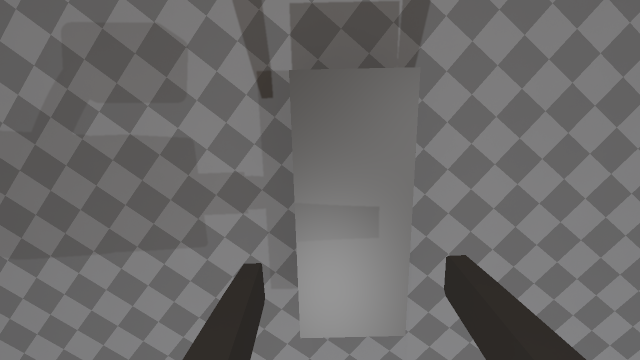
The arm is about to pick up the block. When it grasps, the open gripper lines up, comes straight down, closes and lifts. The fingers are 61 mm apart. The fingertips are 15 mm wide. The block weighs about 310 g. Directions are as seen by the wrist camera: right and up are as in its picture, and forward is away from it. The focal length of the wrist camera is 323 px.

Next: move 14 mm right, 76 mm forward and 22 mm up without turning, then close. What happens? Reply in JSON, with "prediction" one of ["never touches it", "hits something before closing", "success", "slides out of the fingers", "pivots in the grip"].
{"prediction": "hits something before closing"}
